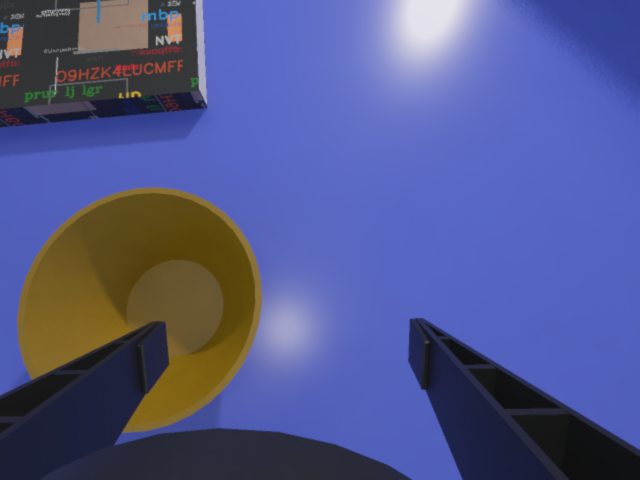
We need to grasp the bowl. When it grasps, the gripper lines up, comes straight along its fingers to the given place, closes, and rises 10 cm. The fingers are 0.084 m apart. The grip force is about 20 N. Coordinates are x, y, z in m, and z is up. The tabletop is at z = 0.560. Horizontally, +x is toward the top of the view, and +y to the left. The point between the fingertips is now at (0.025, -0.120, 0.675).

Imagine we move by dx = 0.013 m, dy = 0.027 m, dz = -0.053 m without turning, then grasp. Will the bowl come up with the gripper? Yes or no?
No

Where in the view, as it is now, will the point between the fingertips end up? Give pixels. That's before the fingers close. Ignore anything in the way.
(242, 311)

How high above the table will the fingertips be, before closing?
0.062 m

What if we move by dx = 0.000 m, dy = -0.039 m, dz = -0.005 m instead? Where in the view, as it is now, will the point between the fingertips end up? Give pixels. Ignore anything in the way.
(395, 341)

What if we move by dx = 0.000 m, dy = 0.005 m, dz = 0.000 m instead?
(274, 341)

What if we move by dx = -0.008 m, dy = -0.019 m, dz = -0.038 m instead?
(337, 358)

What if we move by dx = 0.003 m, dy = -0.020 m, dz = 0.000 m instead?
(345, 332)

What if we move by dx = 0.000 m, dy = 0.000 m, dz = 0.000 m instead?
(288, 342)

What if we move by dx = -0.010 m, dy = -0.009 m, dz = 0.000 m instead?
(312, 372)

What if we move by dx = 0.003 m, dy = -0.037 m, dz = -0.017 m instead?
(384, 331)

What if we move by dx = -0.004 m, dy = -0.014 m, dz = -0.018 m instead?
(327, 352)
